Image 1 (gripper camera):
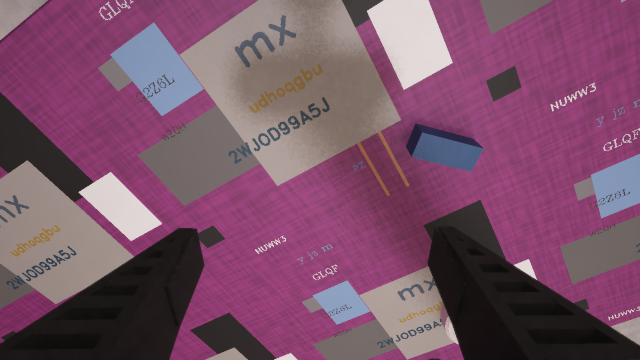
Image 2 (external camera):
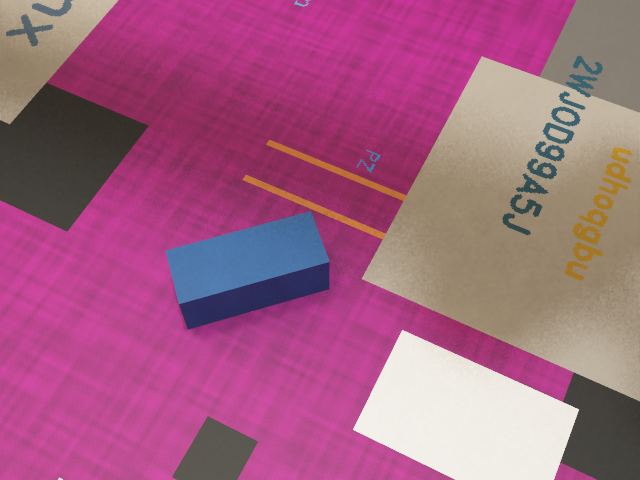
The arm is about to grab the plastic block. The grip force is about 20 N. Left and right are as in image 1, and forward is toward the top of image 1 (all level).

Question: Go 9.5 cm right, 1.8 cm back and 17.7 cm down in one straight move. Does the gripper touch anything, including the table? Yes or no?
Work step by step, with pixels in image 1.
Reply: Path of the gripper's tip: [316, 246] to [439, 114]
Height above the table: 19.9 cm to 2.3 cm
Nothing is in the way.
Answer: No
